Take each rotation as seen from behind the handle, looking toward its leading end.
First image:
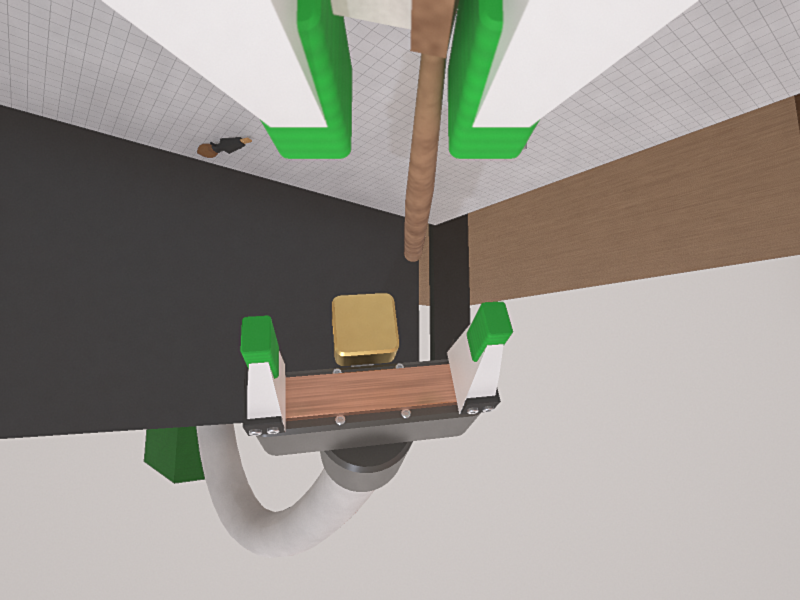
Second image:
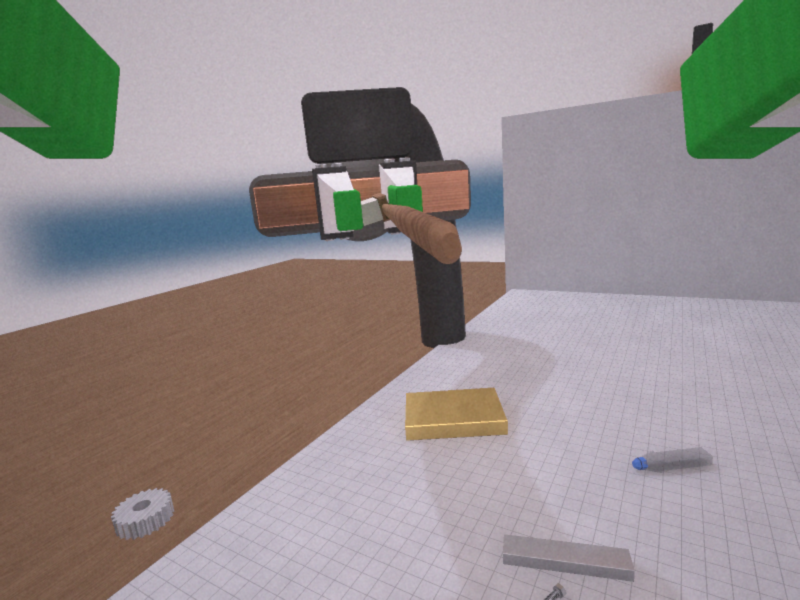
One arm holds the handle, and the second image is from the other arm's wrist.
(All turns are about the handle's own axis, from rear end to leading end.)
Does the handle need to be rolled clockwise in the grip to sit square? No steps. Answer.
no
